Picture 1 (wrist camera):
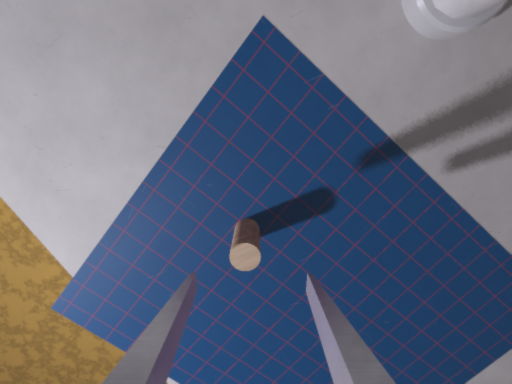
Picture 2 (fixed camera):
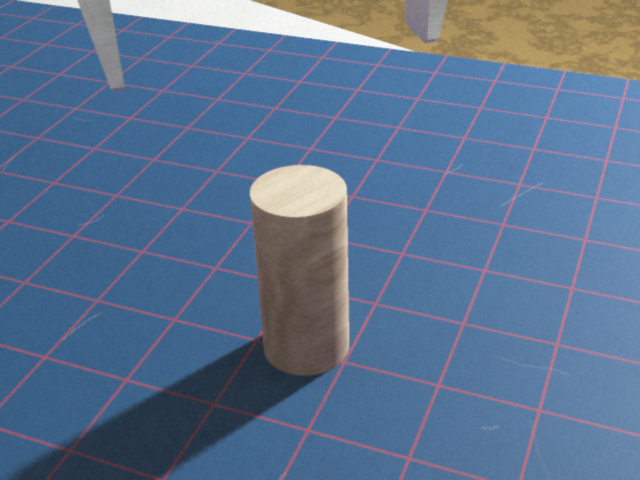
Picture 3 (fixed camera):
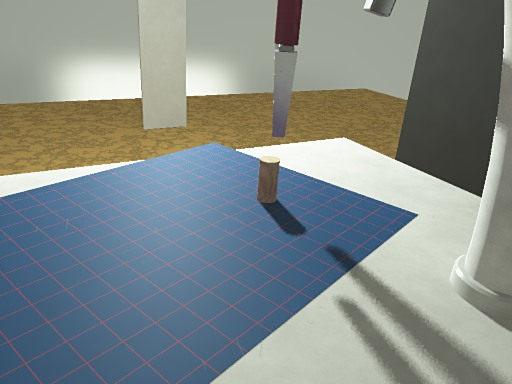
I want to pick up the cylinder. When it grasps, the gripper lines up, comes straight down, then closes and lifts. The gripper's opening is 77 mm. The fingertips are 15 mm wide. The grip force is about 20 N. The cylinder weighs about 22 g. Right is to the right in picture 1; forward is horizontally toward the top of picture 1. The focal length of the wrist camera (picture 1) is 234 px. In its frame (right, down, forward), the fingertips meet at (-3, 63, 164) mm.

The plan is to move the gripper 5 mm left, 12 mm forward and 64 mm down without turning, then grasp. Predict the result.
It slips out as the fingers close.

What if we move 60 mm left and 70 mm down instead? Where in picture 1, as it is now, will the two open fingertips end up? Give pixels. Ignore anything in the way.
(152, 237) and (230, 238)

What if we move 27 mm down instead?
(204, 260) and (299, 261)

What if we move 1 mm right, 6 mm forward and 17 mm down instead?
(203, 260) and (303, 261)

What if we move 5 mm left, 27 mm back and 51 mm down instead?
(206, 272) and (288, 273)
